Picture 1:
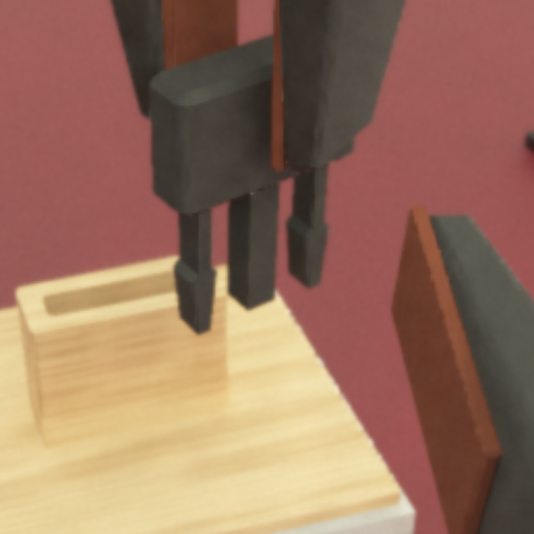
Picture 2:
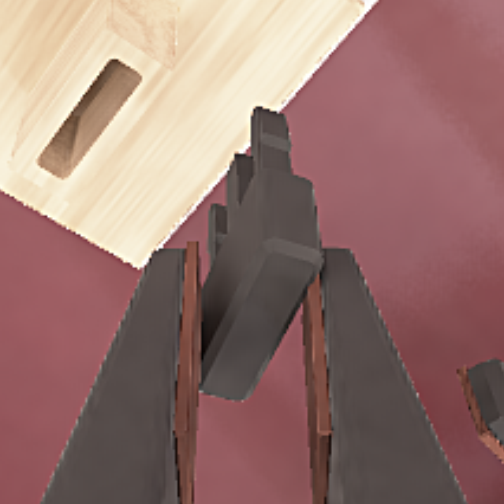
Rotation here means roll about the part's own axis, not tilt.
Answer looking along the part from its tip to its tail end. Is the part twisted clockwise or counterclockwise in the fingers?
counterclockwise

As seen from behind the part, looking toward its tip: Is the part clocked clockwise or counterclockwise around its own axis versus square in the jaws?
clockwise

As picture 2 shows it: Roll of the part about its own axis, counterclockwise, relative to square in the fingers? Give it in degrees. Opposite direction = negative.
-22
